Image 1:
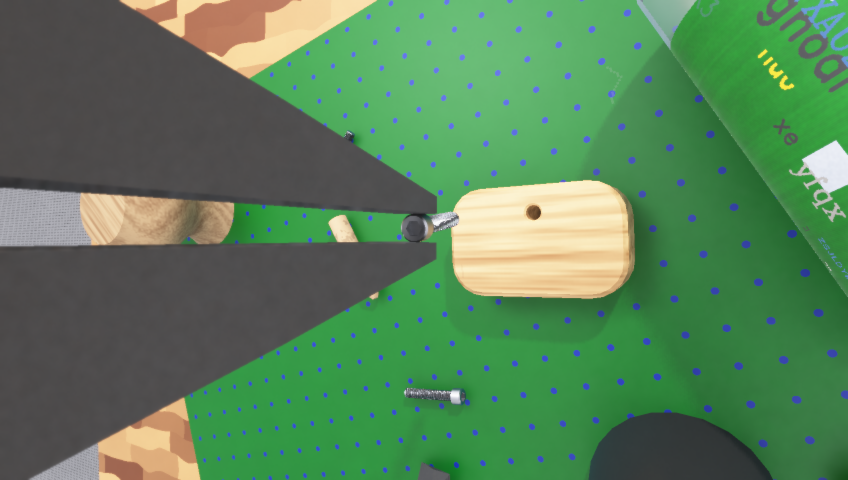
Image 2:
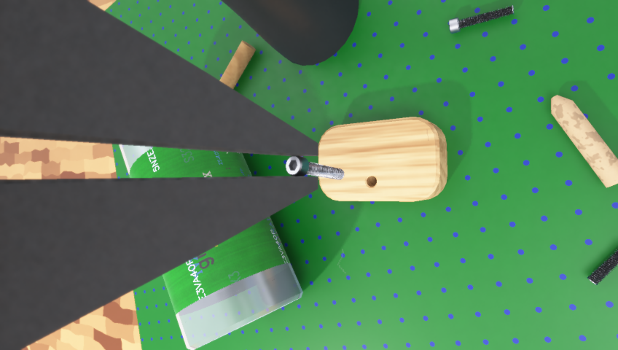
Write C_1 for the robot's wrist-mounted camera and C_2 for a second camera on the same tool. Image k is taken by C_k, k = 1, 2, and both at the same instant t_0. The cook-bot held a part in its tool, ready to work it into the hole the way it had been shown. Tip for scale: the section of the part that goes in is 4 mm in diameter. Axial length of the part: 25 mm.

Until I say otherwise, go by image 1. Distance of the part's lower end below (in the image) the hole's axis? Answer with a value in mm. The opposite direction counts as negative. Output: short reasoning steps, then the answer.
Tip at [452, 219], hole at [532, 212]
Gap along the axis ≈ 45.2 mm
Pushed straight in, it lands at [511, 220]
Its miss has a component of 8.6 px toward the bottom of the picture
Scale that way ≈ 3.05 px/mm
Offset = 8.6 / 3.05 = 2.8 mm
Final answer: 2.8
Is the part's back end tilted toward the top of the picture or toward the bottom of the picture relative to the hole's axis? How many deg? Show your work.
Tip at [452, 219]
20 mm back along its center line: [422, 226]
If it were straight, that would be at [413, 218]
The difference has a component of 7.5 px toward the bottom of the picture
At about 4.53 px/mm, that's 7.5 / 4.53 = 1.7 mm
Its back end leans asin(1.7 / 20) = 5° that way, so its tip points toward the top of the picture
Final answer: down, 5°
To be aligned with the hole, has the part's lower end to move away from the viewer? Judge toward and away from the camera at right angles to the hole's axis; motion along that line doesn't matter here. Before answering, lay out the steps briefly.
Image 1: tip at [452, 219], hole at [532, 212]
Image 2: tip at [339, 174], hole at [371, 181]
Let g be the gap along the axis, d the offset away from image 1's camera, and s the offset downward in image 1
s ≈ 2.8 mm
In image 1 it looks 19.9 mm out along the axis: 0.29 g + 0.96 d - 0.03 s = 19.9
In image 2 it looks 10.6 mm out along the axis: 0.38 g - 0.92 d - 0.06 s = 10.6
Solving: g = 45.5 mm, d = 7.1 mm
Final answer: no
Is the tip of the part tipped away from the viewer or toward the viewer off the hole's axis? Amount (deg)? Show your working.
Tip at [452, 219]
20 mm back along its center line: [422, 226]
If it were straight, that would be at [413, 218]
The difference has a component of 9.2 px toward the viewer
At about 3.94 px/mm, that's 9.2 / 3.94 = 2.3 mm
Its back end leans asin(2.3 / 20) = 7° that way, so its tip points away from the viewer
Final answer: away, 7°
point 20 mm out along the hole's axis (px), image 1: [512, 211]
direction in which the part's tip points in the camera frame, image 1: [0.38, -0.12, 0.92]
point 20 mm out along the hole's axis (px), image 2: [352, 181]
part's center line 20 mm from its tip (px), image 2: [303, 167]
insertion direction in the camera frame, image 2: [0.53, 0.02, 0.85]
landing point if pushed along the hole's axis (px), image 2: [386, 176]
